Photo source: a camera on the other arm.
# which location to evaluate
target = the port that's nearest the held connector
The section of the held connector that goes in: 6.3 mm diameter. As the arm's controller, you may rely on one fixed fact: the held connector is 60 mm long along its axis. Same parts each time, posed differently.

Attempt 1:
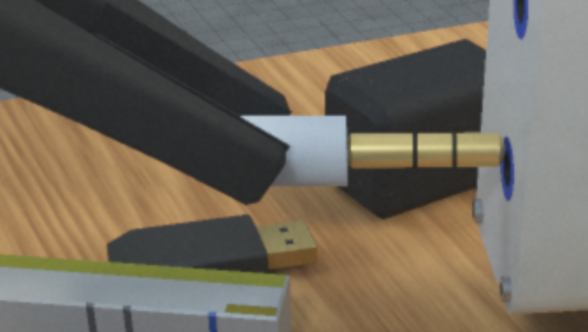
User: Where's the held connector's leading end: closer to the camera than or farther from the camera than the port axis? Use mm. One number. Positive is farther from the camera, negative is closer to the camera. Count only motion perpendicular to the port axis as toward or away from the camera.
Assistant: -1.7

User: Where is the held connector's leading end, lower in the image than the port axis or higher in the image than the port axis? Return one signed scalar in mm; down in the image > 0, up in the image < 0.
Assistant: -3.7

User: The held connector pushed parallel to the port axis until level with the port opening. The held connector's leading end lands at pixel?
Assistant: [508, 149]

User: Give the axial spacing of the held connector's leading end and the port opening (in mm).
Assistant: 1.1 mm

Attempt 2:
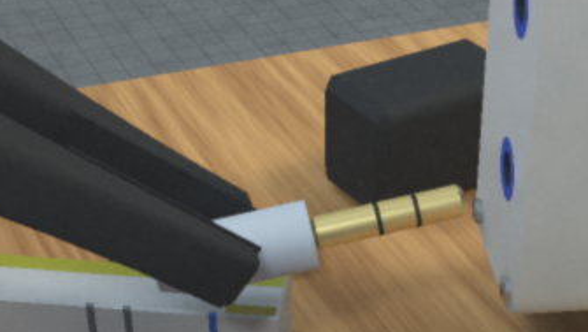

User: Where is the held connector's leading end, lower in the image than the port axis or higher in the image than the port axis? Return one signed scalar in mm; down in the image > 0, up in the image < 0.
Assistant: 5.5

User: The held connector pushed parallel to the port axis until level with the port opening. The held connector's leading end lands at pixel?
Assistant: [508, 197]

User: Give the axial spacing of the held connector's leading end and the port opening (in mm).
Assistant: 8.9 mm

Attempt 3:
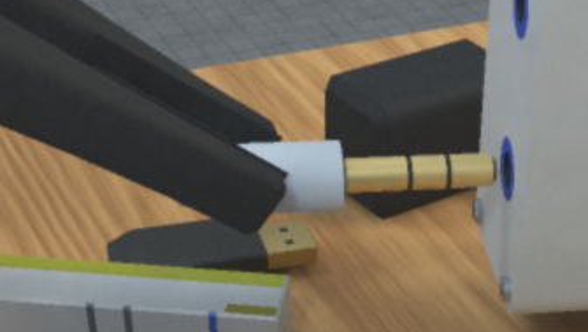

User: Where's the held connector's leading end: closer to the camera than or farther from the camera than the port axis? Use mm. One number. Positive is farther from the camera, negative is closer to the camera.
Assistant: 0.0

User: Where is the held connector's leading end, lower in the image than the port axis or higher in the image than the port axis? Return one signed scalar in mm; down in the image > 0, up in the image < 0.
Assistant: 0.0

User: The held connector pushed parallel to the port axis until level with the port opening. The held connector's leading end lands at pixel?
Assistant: [507, 169]

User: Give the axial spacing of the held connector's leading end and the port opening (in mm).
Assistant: 2.5 mm

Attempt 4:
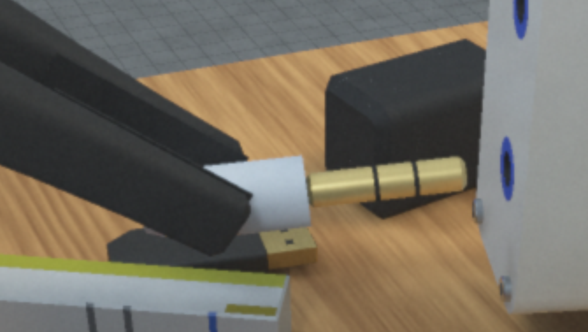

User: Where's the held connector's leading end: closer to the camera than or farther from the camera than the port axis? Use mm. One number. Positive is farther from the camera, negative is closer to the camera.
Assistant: -5.4

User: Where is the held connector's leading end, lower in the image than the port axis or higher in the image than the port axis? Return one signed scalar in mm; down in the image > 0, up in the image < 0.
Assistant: 0.5

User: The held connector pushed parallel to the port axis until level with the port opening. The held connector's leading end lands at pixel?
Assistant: [513, 171]

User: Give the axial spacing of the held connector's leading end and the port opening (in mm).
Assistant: 9.4 mm

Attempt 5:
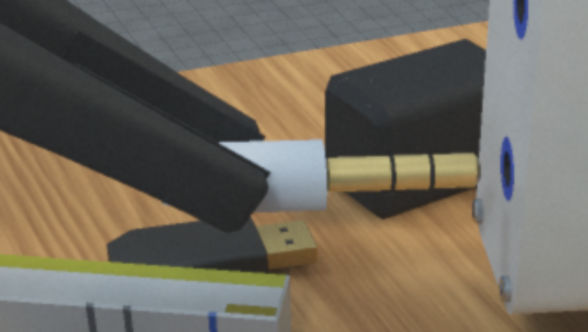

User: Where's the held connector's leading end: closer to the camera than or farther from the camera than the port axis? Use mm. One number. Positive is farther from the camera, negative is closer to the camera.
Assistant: 0.0

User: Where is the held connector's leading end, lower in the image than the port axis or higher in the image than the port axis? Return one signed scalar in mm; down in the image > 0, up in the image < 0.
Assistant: 0.0

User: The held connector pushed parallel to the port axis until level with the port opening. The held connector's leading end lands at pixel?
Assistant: [507, 168]

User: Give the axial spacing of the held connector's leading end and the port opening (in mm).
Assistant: 5.7 mm
